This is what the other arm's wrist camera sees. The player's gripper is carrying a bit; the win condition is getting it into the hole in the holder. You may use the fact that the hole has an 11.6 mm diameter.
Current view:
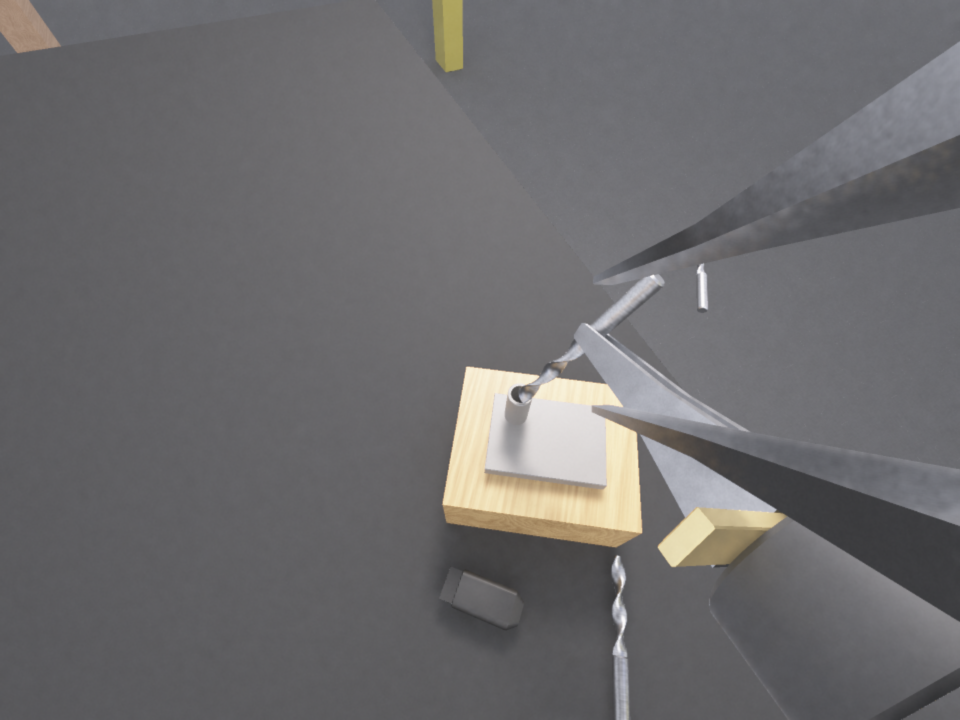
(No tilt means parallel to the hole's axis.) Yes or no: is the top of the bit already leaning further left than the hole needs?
no
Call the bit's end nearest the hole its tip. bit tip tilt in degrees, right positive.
-28
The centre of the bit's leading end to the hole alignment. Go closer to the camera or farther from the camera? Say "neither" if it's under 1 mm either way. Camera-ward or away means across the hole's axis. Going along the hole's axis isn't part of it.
Farther
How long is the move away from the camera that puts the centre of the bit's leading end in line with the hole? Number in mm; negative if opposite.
3.1
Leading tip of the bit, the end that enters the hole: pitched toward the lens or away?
Toward the lens
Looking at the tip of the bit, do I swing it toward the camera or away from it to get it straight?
Away
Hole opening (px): (520, 394)
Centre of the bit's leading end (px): (521, 396)
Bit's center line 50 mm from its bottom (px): (579, 345)
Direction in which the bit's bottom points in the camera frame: [-0.54, 0.57, 0.62]
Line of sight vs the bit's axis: 52 degrees
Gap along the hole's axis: 3.3 mm
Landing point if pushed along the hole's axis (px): (521, 399)
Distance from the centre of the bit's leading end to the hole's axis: 3.3 mm
